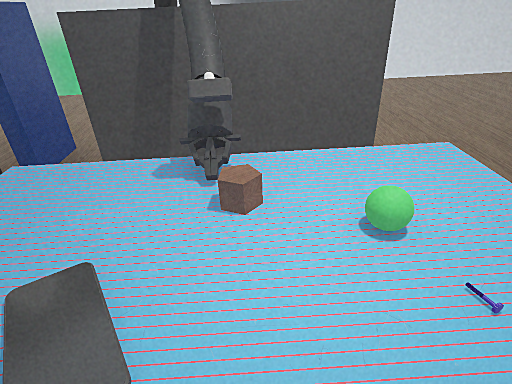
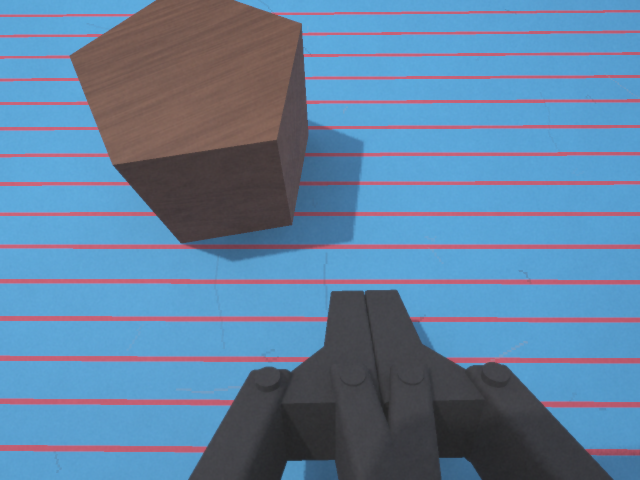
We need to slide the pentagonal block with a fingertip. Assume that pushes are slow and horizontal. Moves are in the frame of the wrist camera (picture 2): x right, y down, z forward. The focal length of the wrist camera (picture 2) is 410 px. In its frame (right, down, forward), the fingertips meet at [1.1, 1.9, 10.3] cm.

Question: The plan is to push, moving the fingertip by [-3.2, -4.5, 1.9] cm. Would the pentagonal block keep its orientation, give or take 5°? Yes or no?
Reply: No

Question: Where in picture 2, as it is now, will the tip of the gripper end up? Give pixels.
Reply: [250, 154]

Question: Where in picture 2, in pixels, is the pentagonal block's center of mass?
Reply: [213, 127]

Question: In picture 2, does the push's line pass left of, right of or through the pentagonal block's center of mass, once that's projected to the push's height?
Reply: Right of it
